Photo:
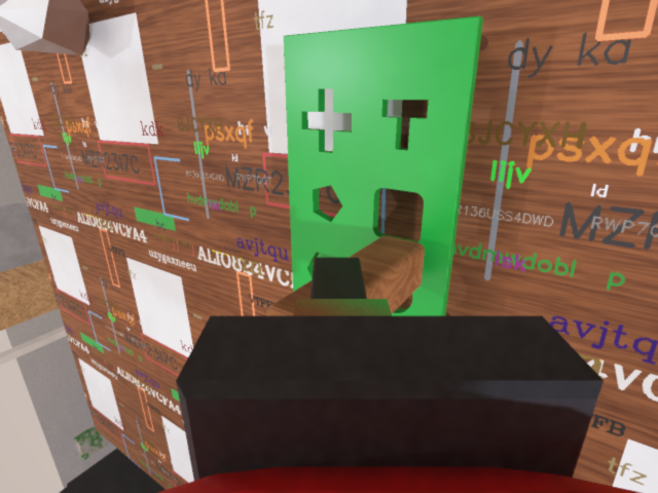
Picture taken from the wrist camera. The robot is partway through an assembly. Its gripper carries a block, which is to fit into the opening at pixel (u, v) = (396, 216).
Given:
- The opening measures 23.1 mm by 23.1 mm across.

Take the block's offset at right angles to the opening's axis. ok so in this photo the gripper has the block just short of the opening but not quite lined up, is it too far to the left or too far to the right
too far to the right

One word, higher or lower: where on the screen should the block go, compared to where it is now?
higher

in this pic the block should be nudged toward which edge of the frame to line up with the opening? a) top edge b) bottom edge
a
